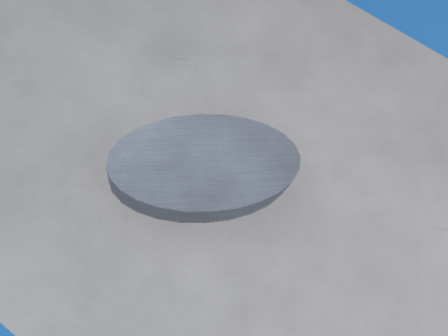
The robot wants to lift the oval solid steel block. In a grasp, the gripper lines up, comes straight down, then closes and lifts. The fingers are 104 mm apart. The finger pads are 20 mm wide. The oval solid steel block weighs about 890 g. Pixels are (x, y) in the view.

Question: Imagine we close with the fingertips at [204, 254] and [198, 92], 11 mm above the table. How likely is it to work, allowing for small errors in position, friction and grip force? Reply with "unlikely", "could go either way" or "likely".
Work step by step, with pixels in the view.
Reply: Way in: clear.
The fingers overlap it by 11 mm from their tips.
Width at the pads: 60 mm
Once gripped, the pads press on it head-on.
Weight: about 890 g
Center of mass: [201, 168], 0 mm horizontally from the middle of where it's gripped
The pads can hold that.
Answer: likely
